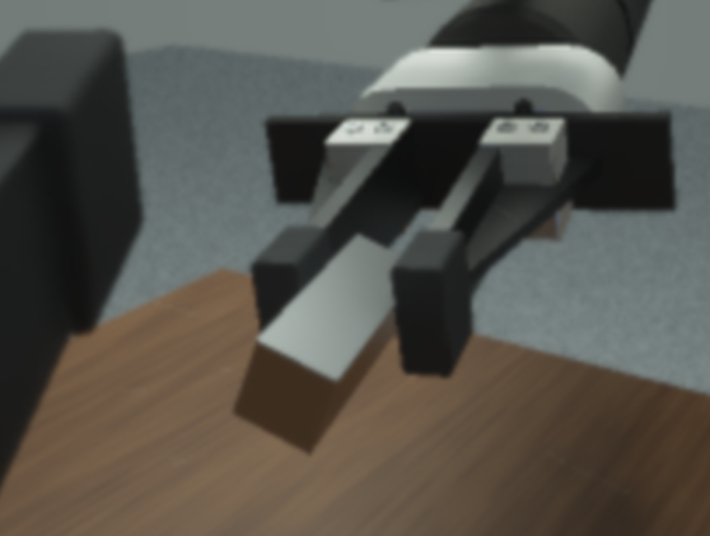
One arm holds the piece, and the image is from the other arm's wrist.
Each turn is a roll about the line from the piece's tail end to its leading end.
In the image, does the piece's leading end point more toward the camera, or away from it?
toward
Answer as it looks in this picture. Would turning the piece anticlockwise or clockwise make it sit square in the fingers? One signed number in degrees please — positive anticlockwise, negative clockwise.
+24.9
